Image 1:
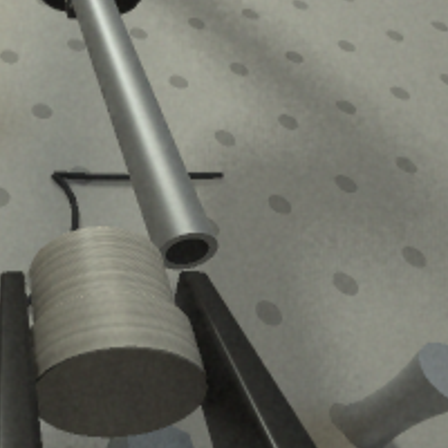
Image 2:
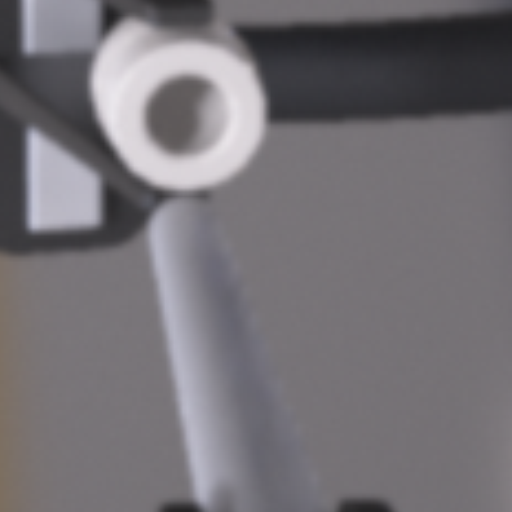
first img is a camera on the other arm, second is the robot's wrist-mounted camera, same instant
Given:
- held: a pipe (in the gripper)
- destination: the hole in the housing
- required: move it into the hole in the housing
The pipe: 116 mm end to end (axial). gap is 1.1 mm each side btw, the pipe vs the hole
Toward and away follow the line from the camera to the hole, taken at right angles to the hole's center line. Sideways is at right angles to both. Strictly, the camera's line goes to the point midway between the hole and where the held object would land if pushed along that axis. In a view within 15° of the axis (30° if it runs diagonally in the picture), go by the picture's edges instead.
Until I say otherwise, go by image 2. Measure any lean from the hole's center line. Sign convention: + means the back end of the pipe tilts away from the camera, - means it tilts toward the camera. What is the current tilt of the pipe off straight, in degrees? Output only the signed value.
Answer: -4.7

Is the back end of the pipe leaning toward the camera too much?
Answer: Yes
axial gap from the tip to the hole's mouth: 3.6 mm

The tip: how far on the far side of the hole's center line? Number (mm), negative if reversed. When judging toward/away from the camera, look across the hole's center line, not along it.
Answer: +16.3
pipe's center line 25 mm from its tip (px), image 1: (151,156)
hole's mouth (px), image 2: (189,118)
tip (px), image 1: (187,251)
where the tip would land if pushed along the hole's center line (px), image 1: (192,267)
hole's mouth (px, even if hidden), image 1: (95,269)
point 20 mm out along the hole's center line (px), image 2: (208,157)
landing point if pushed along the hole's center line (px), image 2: (183,222)

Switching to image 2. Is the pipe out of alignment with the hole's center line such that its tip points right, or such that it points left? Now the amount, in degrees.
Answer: right, 1.3°

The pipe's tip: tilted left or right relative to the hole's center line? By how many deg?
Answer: right, 1.3°
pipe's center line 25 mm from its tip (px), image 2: (200,284)
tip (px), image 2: (186,230)
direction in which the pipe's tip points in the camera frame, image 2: [0.06, -0.22, 0.97]
